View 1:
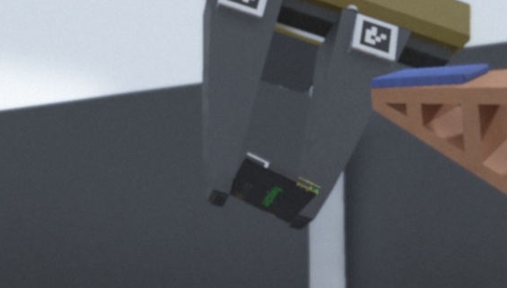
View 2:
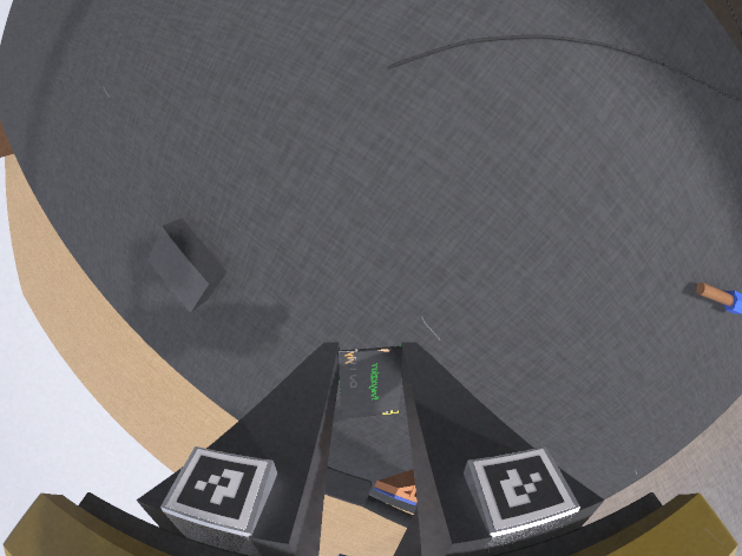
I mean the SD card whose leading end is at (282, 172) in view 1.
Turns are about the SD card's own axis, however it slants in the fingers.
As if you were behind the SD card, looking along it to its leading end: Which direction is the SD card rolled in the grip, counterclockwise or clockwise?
counterclockwise

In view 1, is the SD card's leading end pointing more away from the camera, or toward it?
toward

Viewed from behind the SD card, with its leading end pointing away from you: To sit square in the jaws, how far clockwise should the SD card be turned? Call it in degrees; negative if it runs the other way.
10
